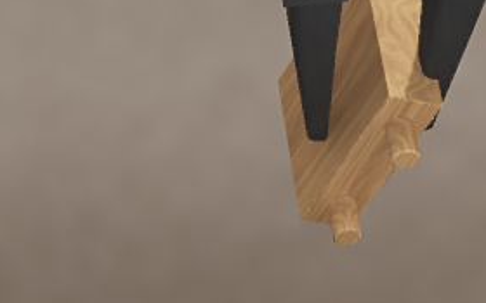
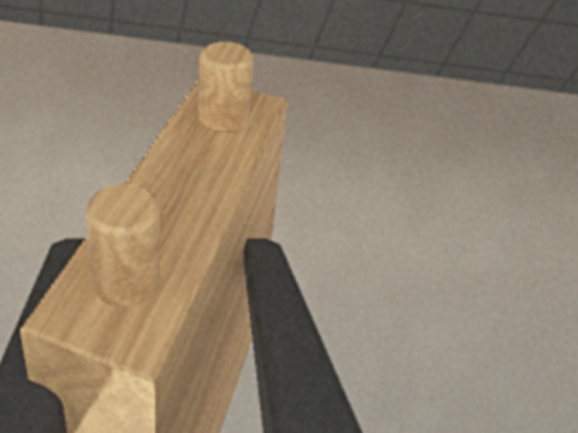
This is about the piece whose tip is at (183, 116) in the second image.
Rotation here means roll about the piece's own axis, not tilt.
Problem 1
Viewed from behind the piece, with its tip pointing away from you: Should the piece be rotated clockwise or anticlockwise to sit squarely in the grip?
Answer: Clockwise
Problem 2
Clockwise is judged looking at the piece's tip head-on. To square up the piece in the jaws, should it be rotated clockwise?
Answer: No
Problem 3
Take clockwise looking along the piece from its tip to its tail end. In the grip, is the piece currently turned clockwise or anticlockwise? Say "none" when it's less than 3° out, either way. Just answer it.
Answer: Clockwise
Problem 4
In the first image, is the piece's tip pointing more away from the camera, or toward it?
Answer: Toward
